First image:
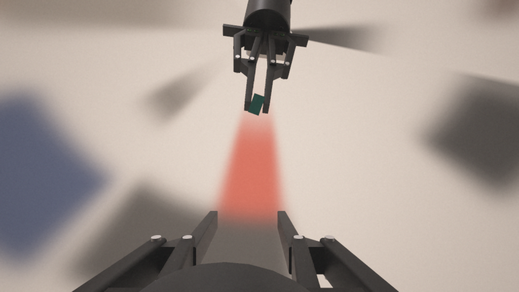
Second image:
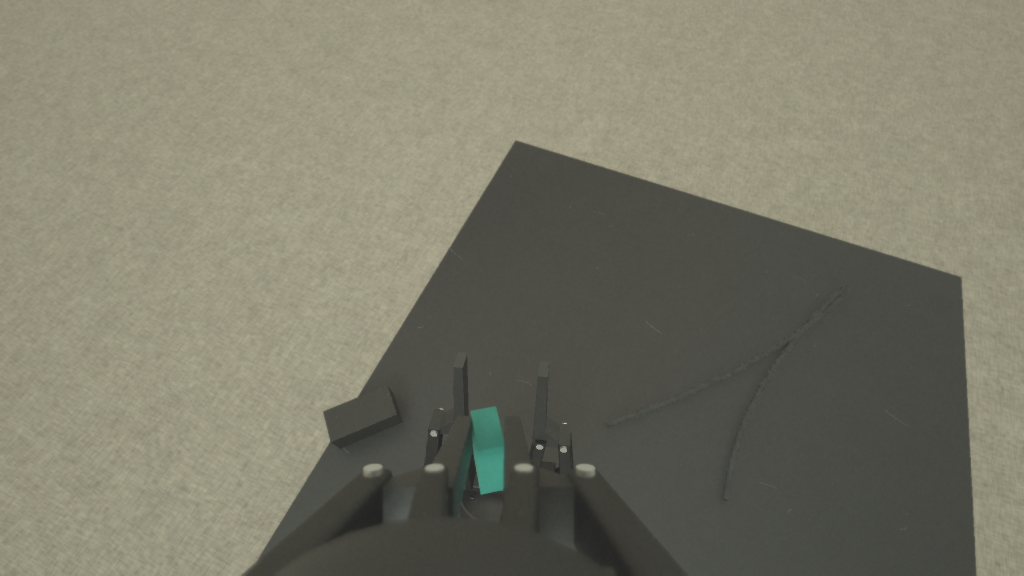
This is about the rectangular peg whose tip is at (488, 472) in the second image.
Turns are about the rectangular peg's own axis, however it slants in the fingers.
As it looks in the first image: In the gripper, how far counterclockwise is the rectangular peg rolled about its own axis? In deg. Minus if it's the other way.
-12

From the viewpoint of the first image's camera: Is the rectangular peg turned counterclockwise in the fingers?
no

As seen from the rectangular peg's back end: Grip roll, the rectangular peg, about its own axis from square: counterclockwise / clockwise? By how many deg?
12° counterclockwise

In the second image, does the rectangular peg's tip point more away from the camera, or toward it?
away

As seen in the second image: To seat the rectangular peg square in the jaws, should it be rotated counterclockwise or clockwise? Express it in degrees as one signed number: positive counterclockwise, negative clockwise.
-12
